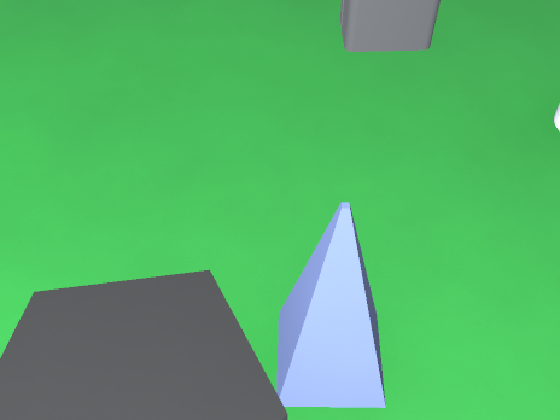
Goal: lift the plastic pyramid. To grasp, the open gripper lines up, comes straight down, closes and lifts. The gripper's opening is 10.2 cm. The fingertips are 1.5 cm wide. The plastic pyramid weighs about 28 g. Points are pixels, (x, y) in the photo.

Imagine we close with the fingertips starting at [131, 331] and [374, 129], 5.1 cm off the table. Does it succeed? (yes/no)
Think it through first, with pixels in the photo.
Way in: clear.
Between the pads: nothing. They close 1.0 cm to the side of it.
Answer: no
